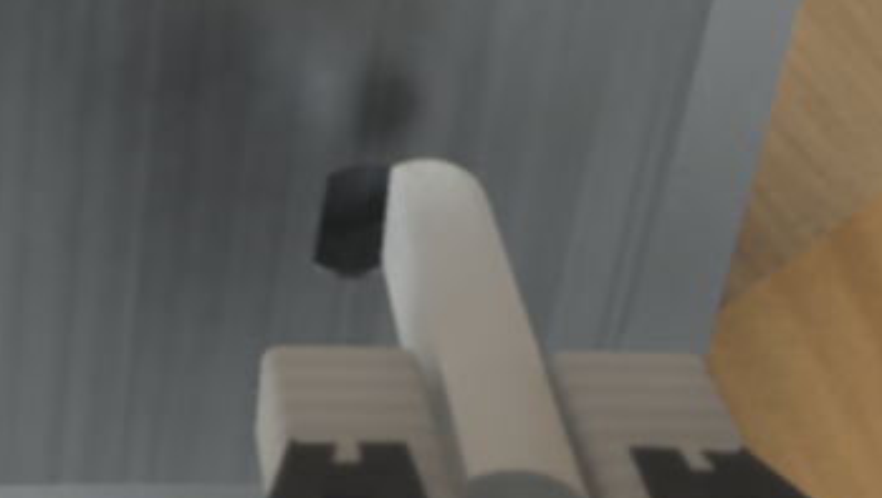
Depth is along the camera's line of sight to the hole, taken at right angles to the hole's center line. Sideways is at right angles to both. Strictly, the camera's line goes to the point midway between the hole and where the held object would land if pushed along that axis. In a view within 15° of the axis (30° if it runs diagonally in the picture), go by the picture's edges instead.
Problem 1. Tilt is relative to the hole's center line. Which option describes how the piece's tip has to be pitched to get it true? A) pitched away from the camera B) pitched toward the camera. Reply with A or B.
B
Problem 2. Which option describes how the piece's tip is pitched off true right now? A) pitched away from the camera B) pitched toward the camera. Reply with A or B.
A
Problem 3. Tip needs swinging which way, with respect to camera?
Toward the camera.
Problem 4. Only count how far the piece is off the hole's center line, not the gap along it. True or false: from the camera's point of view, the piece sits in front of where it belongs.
True
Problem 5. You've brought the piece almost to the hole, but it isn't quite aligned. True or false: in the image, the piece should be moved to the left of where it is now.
True
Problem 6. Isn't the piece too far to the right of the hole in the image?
Yes
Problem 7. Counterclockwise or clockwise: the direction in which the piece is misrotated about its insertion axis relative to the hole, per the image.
counterclockwise
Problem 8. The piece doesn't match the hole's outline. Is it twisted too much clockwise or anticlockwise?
anticlockwise
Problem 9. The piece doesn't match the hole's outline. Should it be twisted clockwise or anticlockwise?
clockwise
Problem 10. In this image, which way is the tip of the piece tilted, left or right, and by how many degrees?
Right, 6 degrees
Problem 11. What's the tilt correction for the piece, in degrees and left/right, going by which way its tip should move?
6° left
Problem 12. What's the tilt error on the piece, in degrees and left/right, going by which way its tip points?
6° right
